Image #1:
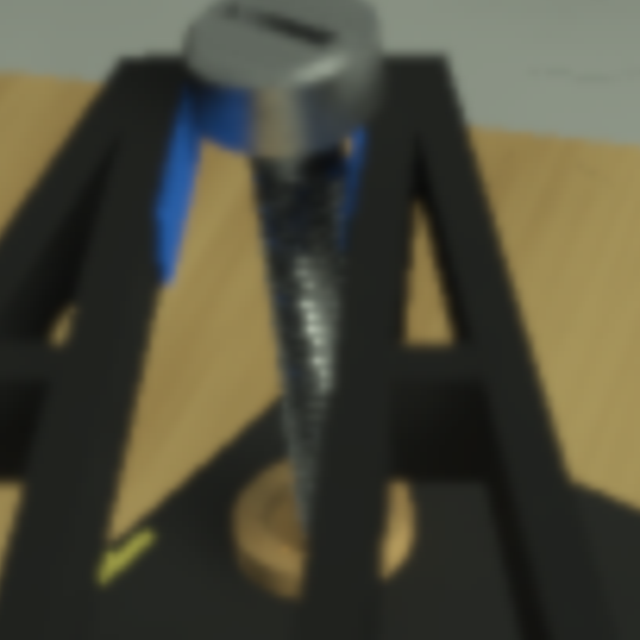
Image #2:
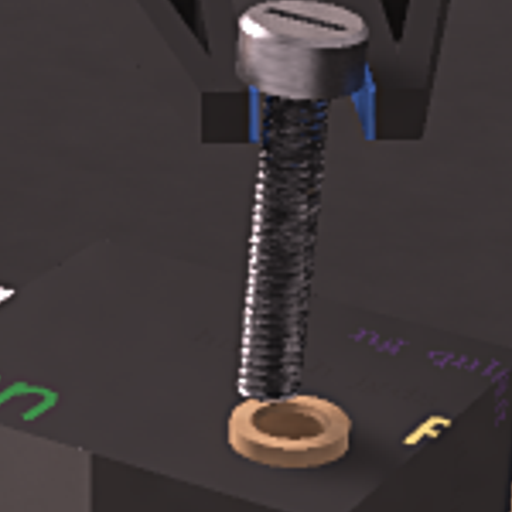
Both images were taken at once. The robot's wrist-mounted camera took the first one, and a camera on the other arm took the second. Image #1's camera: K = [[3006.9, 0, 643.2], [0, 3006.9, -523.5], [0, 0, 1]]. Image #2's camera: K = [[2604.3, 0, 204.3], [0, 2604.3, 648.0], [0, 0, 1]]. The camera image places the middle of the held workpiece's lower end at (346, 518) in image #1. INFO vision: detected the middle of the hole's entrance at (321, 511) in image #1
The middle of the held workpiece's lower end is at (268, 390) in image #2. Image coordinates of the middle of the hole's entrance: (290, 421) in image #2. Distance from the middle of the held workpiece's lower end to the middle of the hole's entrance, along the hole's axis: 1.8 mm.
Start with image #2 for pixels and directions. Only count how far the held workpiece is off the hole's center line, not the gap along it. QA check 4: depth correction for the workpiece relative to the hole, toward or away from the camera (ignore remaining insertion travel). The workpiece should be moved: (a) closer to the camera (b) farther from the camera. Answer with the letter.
a
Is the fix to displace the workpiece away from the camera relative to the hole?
No
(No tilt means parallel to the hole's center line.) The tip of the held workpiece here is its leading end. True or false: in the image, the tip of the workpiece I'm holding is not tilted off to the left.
False
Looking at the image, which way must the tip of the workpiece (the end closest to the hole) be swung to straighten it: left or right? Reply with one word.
right
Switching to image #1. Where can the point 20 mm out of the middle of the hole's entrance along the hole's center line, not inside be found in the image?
(299, 250)
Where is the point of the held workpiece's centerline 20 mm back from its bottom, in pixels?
(310, 253)
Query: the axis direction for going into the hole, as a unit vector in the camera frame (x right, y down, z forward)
[0.03, 0.93, 0.37]
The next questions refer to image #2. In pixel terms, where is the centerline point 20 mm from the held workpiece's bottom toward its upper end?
(288, 192)
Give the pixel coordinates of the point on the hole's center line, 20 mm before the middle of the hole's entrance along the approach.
(301, 222)
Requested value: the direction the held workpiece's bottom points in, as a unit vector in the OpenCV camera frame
[-0.08, 0.85, 0.53]
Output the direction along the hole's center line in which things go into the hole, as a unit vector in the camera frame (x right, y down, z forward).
[-0.03, 0.85, 0.53]
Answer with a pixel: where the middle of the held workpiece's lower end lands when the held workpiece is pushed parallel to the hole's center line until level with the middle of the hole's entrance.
(268, 407)
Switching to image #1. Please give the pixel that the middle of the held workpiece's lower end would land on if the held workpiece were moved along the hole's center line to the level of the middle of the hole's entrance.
(347, 540)
